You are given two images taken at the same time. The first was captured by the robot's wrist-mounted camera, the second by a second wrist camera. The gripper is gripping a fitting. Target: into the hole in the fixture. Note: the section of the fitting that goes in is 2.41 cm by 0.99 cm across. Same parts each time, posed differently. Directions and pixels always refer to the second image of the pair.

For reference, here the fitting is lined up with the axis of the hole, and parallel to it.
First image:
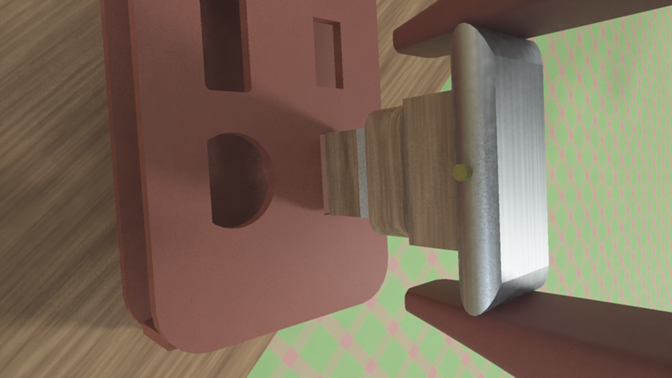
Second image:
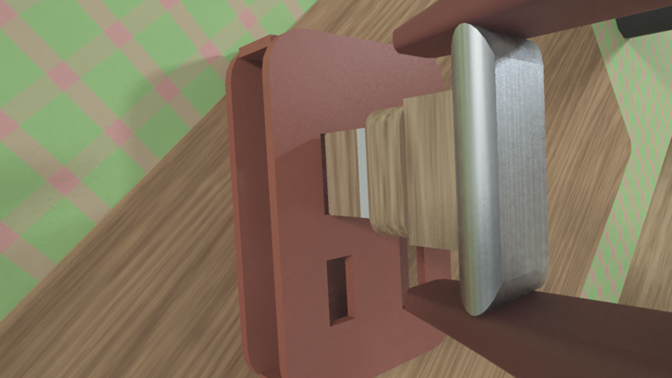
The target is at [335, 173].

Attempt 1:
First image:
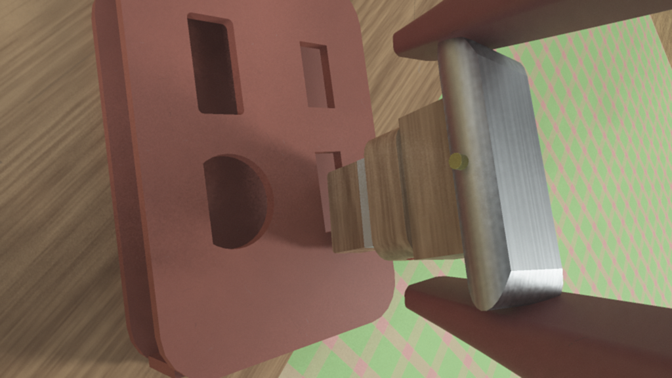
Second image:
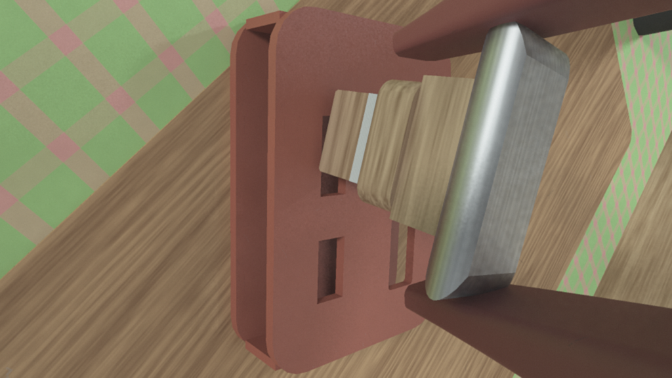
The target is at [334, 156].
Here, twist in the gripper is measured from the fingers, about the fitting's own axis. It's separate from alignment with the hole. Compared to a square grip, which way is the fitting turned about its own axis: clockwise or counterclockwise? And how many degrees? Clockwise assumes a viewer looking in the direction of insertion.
Clockwise, 9 deg
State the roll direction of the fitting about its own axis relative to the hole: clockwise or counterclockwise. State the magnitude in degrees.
Clockwise, 9 deg
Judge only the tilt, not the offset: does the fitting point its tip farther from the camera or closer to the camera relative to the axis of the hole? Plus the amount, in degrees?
0 deg
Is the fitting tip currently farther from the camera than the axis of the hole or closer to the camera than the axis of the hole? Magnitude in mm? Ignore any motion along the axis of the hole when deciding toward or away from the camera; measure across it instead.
Closer, 1 mm
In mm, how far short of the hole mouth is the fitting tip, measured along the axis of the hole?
2 mm

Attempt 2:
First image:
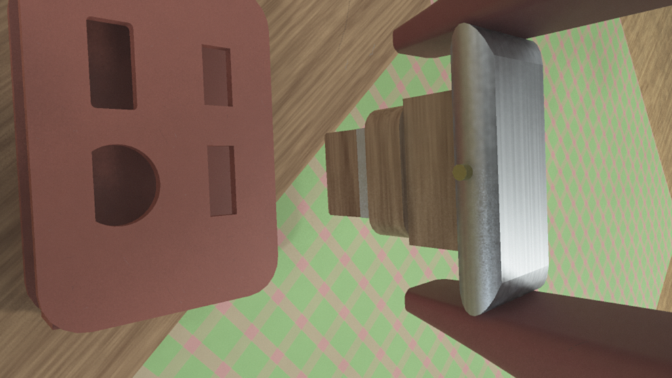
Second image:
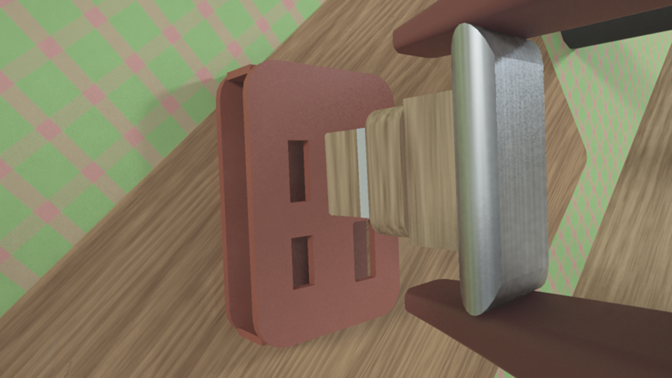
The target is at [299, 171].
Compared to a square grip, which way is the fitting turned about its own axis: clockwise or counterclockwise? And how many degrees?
0 deg
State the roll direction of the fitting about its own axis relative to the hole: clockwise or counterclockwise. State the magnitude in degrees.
Counterclockwise, 1 deg
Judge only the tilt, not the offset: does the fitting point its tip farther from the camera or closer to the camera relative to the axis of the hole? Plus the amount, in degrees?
0 deg
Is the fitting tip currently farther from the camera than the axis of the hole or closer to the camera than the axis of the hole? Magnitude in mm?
Closer, 17 mm
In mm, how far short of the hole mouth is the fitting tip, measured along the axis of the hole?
42 mm

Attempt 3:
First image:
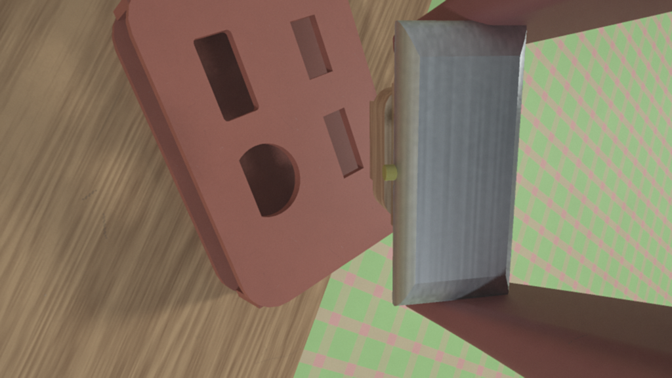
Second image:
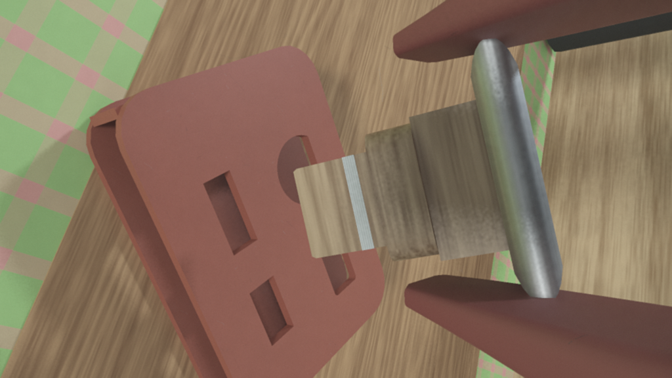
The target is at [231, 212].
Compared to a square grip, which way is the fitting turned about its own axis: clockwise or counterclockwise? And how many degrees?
0 deg
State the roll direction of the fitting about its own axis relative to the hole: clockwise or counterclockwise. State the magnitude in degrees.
Clockwise, 18 deg
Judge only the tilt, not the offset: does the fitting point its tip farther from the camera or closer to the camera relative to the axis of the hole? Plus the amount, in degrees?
Closer, 24 deg
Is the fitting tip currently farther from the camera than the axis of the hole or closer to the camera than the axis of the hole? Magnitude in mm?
Farther, 5 mm
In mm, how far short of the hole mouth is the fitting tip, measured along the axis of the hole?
29 mm
